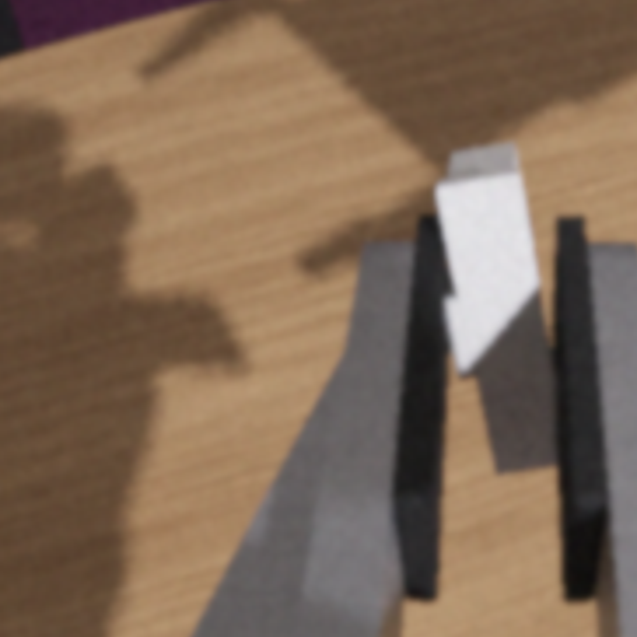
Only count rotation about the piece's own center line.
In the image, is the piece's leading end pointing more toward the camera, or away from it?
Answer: Away

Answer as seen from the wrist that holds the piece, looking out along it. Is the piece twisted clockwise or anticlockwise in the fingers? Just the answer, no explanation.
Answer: Anticlockwise

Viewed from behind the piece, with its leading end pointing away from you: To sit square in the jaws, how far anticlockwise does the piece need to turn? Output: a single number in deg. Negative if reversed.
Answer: -10
